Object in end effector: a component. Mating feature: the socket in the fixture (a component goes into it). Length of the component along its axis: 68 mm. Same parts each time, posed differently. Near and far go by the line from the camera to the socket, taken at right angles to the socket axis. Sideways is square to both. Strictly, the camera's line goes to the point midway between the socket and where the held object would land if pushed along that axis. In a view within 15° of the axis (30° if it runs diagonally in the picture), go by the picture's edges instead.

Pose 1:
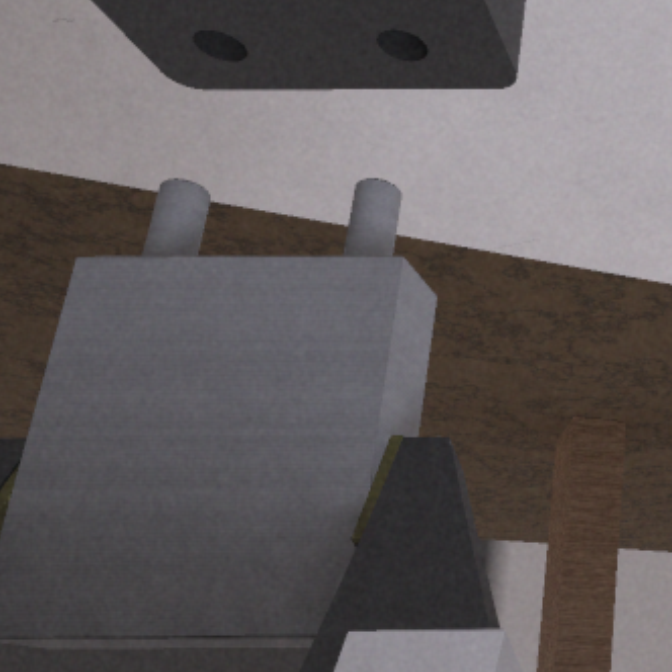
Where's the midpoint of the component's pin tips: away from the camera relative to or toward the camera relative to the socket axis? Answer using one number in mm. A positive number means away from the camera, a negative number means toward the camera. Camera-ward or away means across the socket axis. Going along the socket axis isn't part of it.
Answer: 0.0
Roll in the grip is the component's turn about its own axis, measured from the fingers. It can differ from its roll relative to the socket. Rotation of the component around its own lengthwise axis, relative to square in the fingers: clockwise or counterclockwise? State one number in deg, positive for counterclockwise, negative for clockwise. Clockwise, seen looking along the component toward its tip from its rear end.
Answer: 0
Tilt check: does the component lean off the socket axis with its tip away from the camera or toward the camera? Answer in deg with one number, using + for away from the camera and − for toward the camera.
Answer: 0

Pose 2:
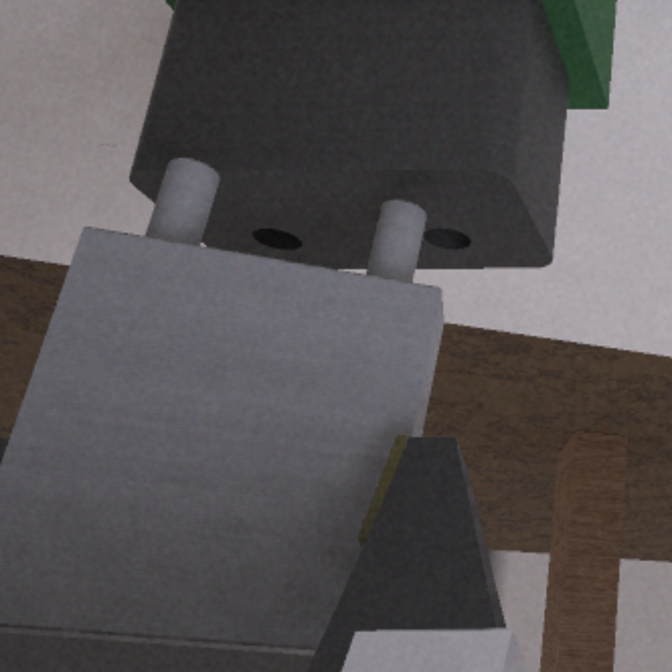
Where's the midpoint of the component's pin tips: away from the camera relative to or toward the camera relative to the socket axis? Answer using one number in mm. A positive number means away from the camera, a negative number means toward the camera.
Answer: -17.8
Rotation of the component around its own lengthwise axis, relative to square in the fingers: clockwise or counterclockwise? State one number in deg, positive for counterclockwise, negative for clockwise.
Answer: -18
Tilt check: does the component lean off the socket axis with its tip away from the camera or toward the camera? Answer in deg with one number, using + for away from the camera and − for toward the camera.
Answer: -2

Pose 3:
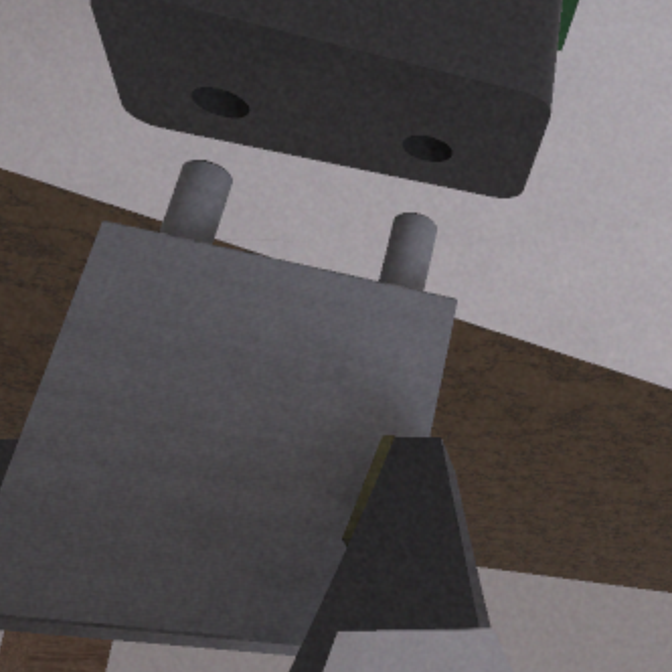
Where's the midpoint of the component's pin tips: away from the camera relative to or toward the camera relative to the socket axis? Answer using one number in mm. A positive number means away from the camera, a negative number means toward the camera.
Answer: 2.4
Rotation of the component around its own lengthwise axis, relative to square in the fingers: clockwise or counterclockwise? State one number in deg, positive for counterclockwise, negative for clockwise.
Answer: -24
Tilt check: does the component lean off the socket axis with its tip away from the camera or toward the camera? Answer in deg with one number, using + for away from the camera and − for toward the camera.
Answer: 2

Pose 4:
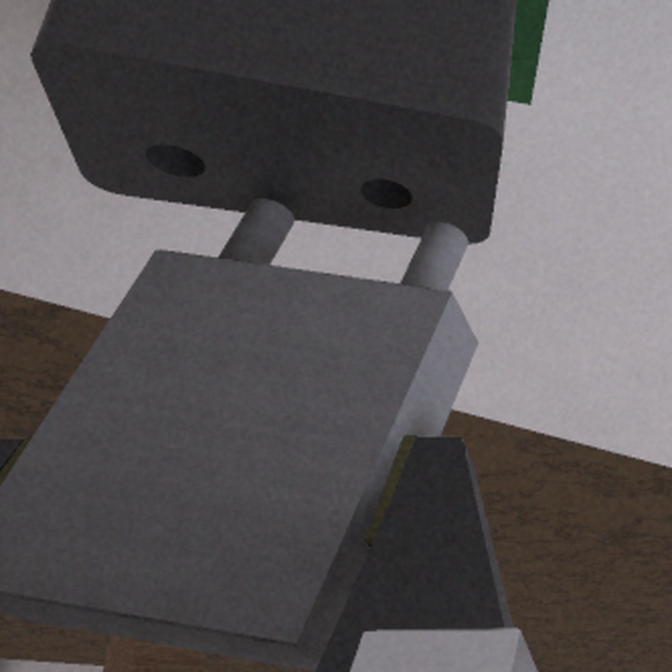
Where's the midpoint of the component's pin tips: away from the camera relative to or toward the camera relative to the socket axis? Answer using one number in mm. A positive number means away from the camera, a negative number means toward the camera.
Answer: 0.9
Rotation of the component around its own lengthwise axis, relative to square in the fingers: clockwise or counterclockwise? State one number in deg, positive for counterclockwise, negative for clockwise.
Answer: 0
